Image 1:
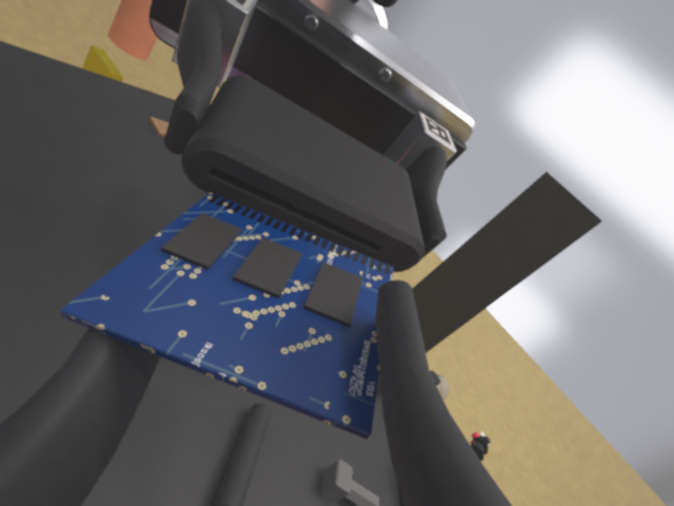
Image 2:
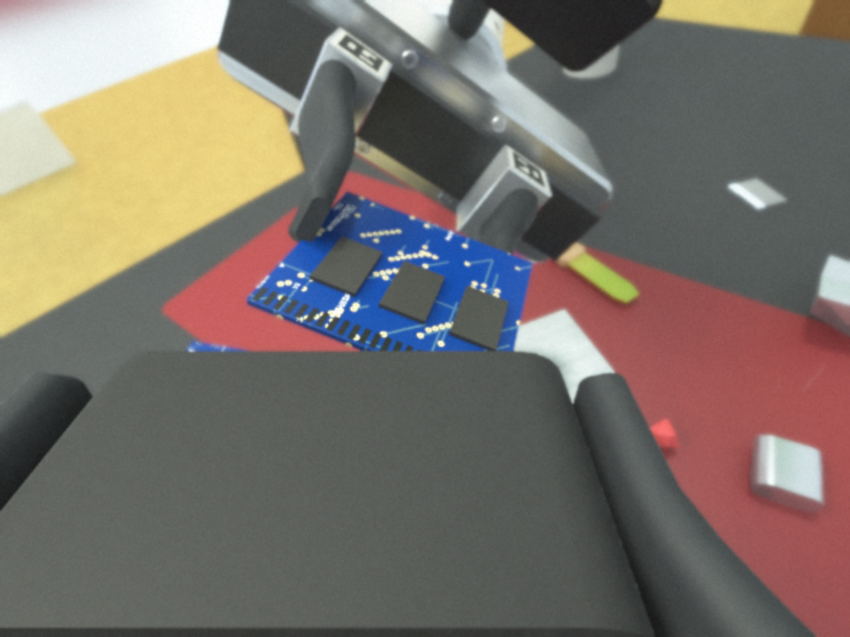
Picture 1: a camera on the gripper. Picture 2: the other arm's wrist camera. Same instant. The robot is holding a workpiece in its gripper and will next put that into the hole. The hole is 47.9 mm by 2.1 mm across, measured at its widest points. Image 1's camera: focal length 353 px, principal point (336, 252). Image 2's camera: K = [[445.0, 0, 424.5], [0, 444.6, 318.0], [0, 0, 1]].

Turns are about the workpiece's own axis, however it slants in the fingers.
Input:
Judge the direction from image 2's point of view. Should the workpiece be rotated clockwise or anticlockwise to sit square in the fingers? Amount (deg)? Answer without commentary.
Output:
Clockwise, 19 deg
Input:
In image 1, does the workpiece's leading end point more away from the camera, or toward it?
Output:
Away
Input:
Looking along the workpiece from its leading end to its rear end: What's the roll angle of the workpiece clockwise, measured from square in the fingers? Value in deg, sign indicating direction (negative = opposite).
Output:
-19
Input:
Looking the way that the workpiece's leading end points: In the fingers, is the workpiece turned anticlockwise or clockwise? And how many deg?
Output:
Clockwise, 19 deg
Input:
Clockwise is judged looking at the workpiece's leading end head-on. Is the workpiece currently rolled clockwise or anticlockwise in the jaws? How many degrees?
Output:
Anticlockwise, 19 deg
